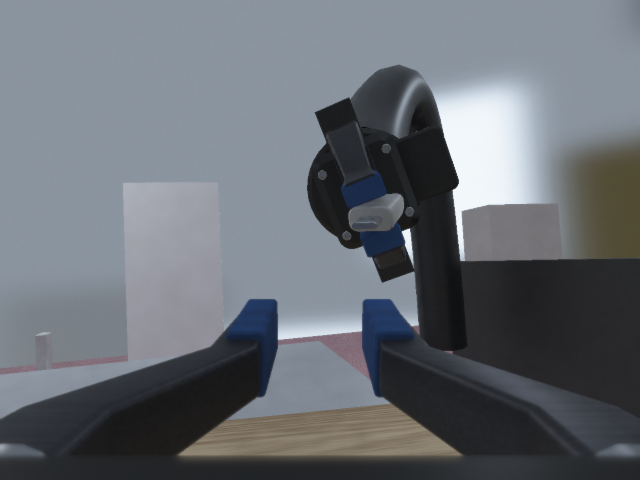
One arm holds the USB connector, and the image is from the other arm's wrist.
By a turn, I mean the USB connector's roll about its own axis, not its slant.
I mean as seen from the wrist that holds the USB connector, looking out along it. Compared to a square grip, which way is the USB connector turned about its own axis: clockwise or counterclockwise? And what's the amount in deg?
Counterclockwise, 16°

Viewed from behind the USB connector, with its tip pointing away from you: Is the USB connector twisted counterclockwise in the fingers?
Yes

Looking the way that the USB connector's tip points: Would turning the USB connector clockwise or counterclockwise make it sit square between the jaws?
Clockwise
